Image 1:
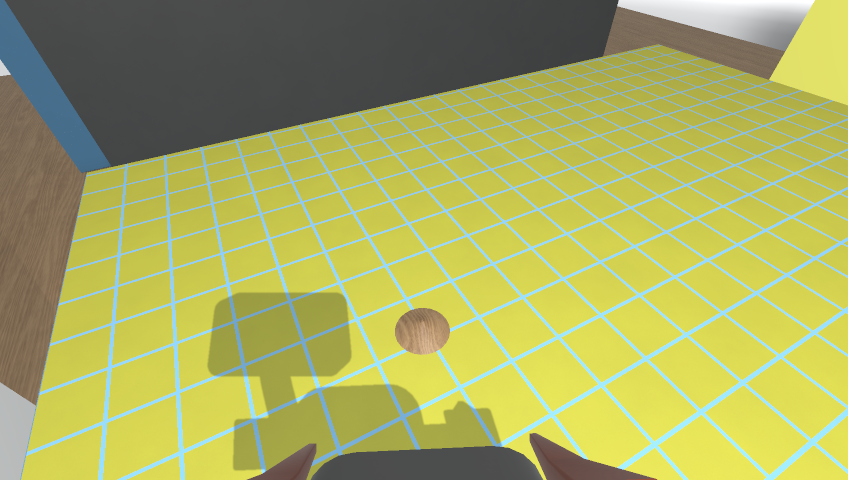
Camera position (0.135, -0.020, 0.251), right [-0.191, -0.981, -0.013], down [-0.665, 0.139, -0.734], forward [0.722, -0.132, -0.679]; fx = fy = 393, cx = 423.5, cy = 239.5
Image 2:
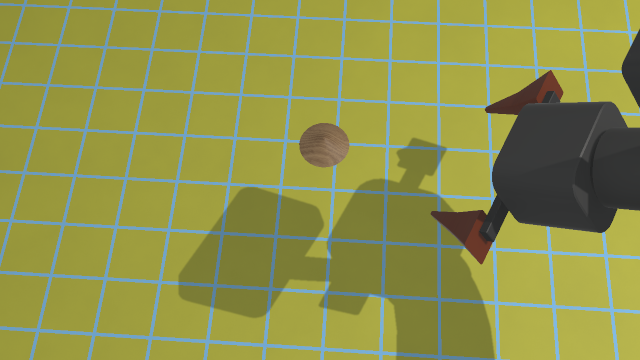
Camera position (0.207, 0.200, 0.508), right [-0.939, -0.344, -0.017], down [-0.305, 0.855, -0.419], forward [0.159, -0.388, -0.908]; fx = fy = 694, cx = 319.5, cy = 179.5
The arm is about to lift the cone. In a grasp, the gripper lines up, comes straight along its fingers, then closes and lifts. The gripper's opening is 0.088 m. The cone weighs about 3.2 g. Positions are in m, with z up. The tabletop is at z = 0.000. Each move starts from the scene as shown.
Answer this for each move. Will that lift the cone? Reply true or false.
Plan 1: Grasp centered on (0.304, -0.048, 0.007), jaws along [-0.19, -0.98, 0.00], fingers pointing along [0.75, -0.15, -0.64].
false
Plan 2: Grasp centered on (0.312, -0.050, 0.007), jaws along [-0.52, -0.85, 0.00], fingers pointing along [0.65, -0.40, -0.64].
false
